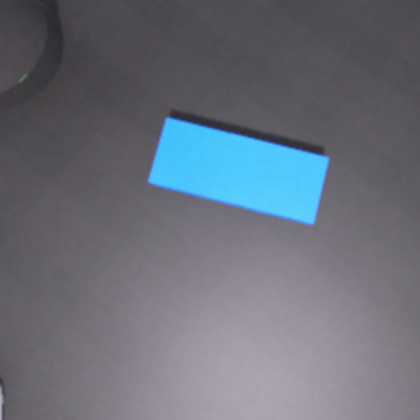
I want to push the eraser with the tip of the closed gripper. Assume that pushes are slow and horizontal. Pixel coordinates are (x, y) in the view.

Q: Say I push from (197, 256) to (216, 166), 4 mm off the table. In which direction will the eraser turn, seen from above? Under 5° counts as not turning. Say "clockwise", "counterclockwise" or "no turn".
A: clockwise
